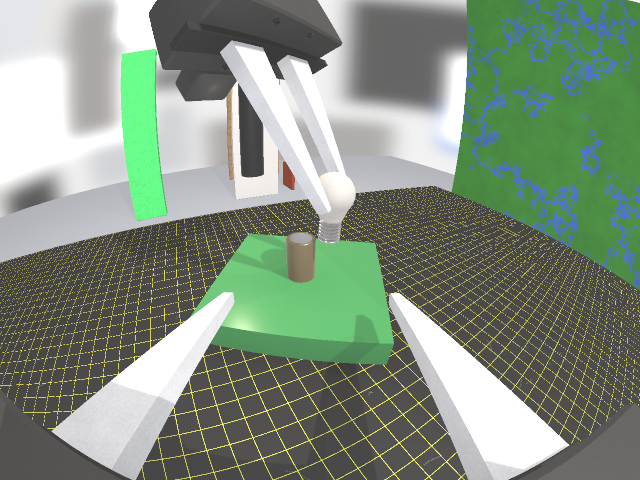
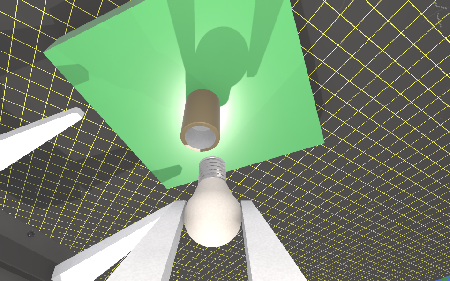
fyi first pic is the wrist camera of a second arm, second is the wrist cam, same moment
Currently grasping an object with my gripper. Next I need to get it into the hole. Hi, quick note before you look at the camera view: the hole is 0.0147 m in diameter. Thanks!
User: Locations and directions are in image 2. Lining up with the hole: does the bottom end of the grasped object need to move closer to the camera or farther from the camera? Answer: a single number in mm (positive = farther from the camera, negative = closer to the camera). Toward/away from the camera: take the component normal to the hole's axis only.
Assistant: -16.6
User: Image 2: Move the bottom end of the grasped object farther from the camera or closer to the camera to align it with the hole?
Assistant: Closer
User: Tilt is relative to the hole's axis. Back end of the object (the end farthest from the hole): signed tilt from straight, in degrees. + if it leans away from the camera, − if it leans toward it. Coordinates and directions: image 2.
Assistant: 2°
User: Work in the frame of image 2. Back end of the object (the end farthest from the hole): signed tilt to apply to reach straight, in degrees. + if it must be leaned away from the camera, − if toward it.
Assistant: -2°
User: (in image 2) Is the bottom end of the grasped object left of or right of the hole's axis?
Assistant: Right
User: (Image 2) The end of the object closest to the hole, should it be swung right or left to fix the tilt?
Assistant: It should be swung right.
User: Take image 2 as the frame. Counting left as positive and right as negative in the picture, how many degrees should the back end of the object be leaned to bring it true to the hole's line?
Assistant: 2°
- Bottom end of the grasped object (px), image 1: [328, 239]
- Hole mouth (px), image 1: [300, 237]
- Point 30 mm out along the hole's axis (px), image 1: [301, 192]
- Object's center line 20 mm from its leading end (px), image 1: [332, 209]
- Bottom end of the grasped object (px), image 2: [212, 164]
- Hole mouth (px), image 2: [200, 137]
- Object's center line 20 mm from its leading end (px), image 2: [212, 197]
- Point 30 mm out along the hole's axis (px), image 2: [196, 187]
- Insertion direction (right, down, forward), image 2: [-0.01, -0.67, 0.74]
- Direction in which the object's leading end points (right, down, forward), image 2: [-0.04, -0.70, 0.71]
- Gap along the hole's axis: 1.5 mm
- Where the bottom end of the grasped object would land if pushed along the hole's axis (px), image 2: [212, 162]
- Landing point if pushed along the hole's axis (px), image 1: [328, 241]
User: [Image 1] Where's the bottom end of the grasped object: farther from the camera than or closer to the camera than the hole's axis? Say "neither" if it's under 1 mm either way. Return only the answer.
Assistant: Closer
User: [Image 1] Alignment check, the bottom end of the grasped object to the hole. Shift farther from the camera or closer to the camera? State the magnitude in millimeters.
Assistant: 3.5 mm farther
